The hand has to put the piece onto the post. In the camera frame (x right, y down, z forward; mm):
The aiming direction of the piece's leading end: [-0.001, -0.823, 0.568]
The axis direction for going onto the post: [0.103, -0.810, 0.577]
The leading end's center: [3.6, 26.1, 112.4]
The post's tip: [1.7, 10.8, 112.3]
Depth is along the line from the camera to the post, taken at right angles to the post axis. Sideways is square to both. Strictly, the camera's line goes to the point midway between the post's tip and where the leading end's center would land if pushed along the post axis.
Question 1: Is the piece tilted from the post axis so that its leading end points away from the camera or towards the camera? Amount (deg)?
towards, 1°
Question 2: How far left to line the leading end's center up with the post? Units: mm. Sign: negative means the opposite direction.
+3
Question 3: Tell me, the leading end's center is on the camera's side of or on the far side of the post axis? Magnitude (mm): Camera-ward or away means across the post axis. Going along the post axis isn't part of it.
far side, 9 mm
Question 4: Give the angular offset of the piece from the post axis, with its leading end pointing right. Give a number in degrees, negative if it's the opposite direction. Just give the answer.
-6
